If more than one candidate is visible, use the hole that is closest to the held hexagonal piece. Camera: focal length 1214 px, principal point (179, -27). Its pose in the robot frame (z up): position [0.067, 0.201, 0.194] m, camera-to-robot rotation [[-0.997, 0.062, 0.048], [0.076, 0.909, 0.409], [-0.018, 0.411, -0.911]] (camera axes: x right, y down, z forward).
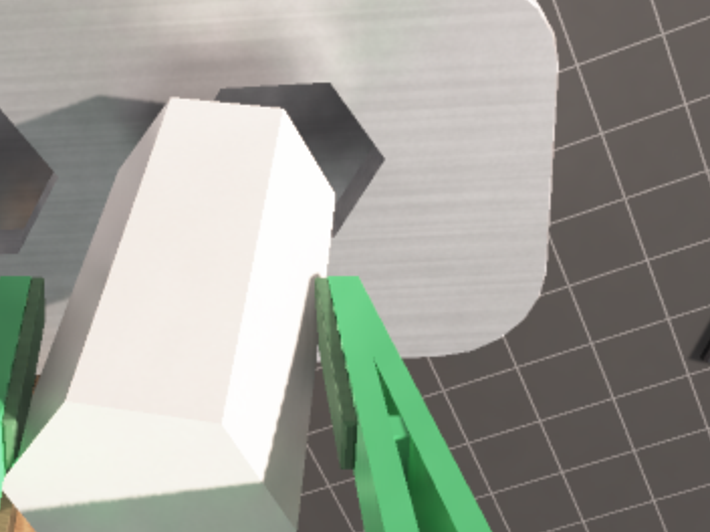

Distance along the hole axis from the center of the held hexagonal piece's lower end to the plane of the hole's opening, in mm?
9.5 mm
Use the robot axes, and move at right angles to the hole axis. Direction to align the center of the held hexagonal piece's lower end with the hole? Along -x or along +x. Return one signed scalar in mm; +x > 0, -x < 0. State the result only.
-8.1
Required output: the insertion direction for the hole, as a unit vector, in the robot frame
[0.00, 0.00, -1.00]
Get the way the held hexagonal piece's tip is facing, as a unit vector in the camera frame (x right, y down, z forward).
[0.18, -0.45, 0.87]
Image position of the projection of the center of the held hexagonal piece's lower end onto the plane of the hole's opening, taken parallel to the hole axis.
(224, 146)
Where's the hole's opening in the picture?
(279, 165)
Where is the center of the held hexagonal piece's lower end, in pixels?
(225, 182)
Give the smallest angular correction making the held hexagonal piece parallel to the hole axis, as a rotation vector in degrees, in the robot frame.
[2, -10, 0]
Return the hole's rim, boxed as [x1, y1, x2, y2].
[179, 82, 378, 242]
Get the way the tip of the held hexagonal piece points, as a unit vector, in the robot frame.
[-0.17, -0.04, -0.99]
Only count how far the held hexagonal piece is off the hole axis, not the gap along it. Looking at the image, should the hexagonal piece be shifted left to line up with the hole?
No
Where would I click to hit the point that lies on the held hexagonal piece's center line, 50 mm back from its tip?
(156, 460)
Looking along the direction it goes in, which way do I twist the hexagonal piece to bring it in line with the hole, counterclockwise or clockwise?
Twist it 5° counterclockwise.
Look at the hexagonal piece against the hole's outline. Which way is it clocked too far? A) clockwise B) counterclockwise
A
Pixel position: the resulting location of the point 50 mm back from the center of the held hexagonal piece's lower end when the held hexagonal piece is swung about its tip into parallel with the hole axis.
(232, 449)
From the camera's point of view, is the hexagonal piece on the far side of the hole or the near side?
The near side
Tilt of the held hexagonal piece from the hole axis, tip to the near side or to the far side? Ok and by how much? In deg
near side, 2°
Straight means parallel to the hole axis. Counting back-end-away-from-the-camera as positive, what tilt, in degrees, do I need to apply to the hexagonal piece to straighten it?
-2 degrees
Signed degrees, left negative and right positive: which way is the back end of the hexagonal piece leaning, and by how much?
-10°
